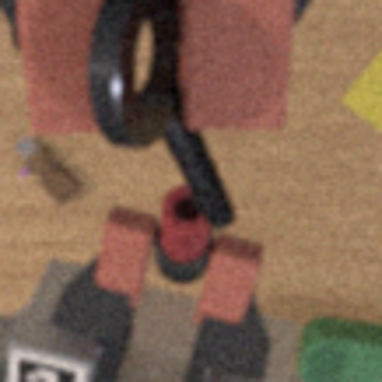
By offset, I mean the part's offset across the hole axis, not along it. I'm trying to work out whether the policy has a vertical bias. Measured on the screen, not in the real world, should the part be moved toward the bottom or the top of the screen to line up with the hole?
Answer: Top
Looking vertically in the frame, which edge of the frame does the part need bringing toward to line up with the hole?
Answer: The top edge
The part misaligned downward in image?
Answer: Yes
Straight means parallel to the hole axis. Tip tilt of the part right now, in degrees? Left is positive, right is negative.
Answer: -14°
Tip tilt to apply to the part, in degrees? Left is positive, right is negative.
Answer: +14°
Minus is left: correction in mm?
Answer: -3 mm
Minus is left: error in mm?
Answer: 3 mm
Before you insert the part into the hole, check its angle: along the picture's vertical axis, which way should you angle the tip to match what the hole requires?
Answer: Up
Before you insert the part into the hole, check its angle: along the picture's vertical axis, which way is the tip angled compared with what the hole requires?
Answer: Down
